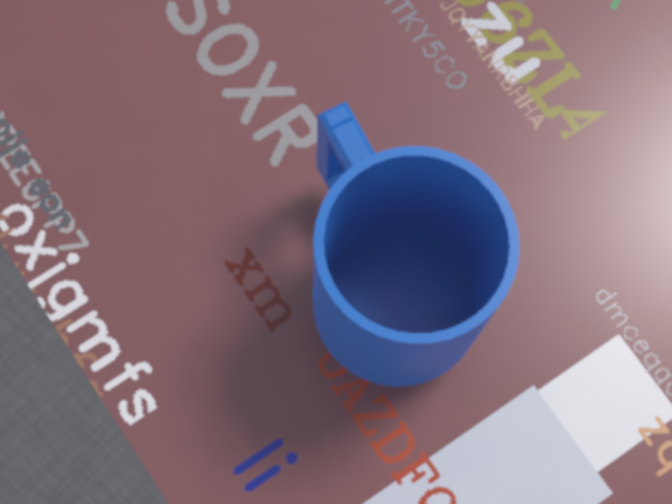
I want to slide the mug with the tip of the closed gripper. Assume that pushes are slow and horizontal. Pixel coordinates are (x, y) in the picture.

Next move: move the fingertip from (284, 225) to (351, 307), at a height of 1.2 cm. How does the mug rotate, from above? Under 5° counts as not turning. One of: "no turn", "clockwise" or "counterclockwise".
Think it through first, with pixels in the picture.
In the picture, it goes mostly down.
The center of mass is at (397, 266). Projected to the push's height, it's at (392, 283).
The push's line passes left of the center of mass.
Pushing down, left of the center of mass, turns it counterclockwise.
Answer: counterclockwise
